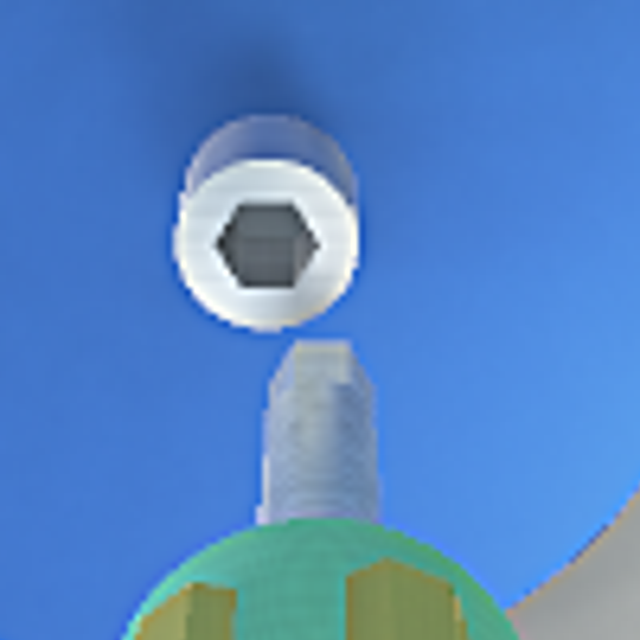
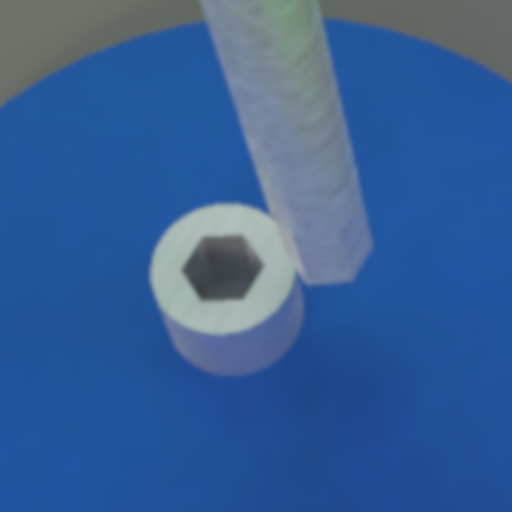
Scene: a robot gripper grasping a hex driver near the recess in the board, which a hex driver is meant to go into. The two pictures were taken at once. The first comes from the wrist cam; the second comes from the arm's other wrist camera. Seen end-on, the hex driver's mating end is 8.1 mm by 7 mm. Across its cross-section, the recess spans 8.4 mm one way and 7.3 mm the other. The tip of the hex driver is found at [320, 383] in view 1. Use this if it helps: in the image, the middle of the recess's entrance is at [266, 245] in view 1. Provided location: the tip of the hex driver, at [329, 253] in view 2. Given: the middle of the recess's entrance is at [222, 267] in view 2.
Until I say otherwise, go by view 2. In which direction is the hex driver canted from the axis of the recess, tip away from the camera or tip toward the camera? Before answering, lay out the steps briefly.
Tip at [329, 253]
30 mm back along its center line: [275, 59]
If it were straight, that would be at [309, 73]
The difference has a component of 22.0 px away from the camera
At about 10.91 px/mm, that's 22.0 / 10.91 = 2.0 mm
Its back end leans asin(2.0 / 30) = 4° that way, so its tip points toward the camera
So: Toward

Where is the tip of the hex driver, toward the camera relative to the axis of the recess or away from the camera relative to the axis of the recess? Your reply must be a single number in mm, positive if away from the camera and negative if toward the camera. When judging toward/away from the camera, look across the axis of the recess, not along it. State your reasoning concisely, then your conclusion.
View 2: tip at [329, 253], recess at [222, 267]
View 1: tip at [320, 383], recess at [266, 245]
Let g be the gap along the axis, d the offset away from view 2's camera, and s the offset to the right in view 2
s ≈ 10.3 mm
In view 2 it looks -1.3 mm out along the axis: 0.46 g + 0.88 d - 0.07 s = -1.3
In view 1 it looks 10.3 mm out along the axis: 0.38 g - 0.63 d + 0.67 s = 10.3
Solving: g = 4.2 mm, d = -2.9 mm
So: -2.9

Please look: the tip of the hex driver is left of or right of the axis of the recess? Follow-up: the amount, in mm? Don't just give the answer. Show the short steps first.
Tip at [329, 253], recess at [222, 267]
Gap along the axis ≈ 4.2 mm
Pushed straight in, it lands at [332, 273]
Its miss has a component of 106.6 px right
Scale that way ≈ 10.36 px/mm
Offset = 106.6 / 10.36 = 10.3 mm
So: 10.3 mm right

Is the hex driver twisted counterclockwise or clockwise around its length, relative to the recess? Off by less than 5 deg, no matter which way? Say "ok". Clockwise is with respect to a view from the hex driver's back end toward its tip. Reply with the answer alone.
ok
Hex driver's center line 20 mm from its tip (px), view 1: [320, 484]
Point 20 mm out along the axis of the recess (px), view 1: [258, 354]
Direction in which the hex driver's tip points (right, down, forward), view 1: [0.00, -0.15, 0.99]
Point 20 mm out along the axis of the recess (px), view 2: [195, 164]
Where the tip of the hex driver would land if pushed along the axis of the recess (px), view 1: [321, 360]

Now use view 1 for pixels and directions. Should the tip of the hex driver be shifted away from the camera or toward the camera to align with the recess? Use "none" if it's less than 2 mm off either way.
Toward
